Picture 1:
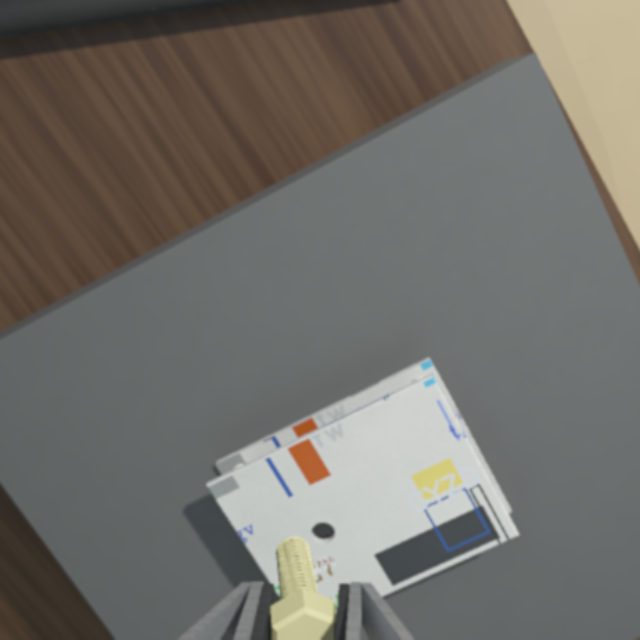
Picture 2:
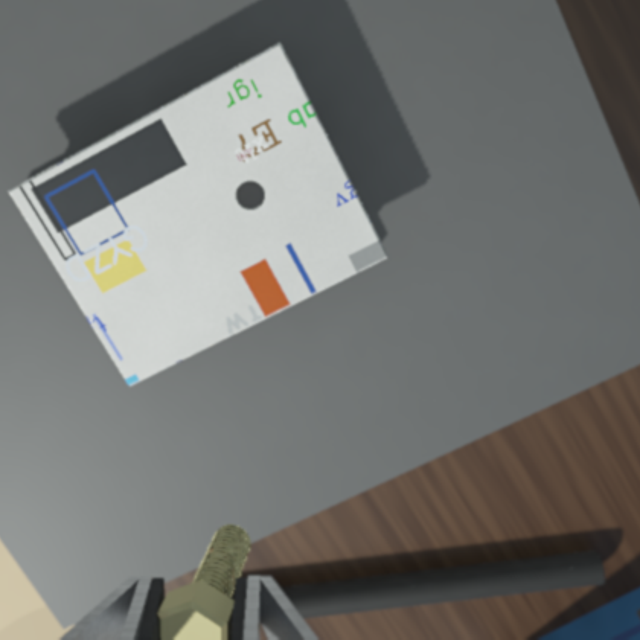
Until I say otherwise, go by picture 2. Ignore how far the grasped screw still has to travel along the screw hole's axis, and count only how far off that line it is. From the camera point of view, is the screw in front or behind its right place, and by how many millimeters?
Behind, 41.1 mm

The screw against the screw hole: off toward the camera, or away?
away

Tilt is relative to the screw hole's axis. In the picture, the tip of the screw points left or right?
right

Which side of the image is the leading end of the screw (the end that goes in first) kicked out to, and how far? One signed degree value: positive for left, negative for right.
-11°
